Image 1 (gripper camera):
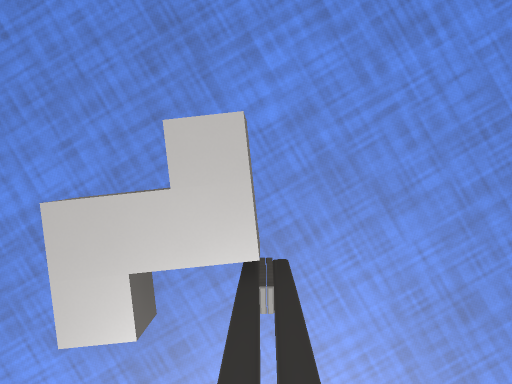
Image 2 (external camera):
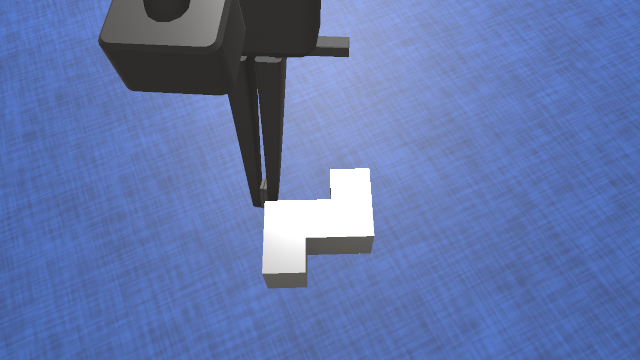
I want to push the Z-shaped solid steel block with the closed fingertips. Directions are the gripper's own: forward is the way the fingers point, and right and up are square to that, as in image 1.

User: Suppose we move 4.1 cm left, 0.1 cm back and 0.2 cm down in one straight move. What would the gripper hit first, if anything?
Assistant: The Z-shaped solid steel block
